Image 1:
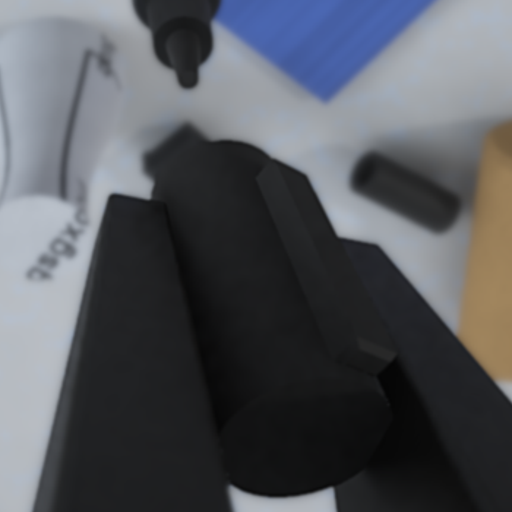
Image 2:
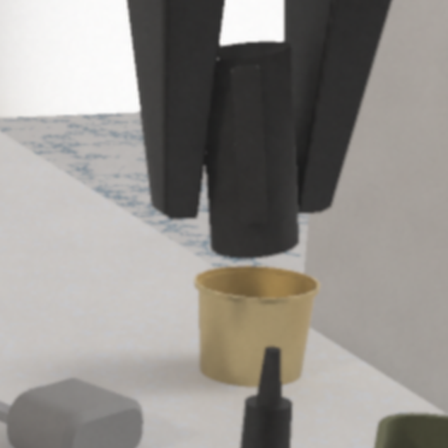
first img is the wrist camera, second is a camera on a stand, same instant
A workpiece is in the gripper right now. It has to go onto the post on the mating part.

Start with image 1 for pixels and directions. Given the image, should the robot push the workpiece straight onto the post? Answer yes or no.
No. Tilt the workpiece's rear end 7 degrees to the left and 3 degrees nearer to the camera, pivoting on its leading end. Shift the workpiece 0.0010 m to the left and 0.0042 m nearer to the camera. Then push it straight on.
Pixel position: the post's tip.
(188, 80)
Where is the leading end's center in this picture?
(215, 193)
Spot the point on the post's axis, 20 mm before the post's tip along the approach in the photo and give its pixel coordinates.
(203, 192)
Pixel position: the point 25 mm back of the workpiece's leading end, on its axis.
(290, 404)
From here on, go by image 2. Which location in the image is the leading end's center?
(254, 246)
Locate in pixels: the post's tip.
(272, 348)
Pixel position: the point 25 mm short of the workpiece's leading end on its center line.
(245, 73)
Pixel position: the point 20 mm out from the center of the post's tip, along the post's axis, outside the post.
(283, 215)
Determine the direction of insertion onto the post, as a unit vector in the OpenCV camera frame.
[0.00, 0.93, 0.38]
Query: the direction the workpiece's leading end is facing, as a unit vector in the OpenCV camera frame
[0.12, 0.91, 0.40]
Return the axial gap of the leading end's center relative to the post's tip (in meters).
0.0148 m
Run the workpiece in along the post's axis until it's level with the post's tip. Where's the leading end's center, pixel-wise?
(247, 342)
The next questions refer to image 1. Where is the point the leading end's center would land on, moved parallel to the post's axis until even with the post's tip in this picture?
(202, 112)
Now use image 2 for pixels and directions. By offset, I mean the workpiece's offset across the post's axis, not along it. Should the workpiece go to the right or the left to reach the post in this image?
The right
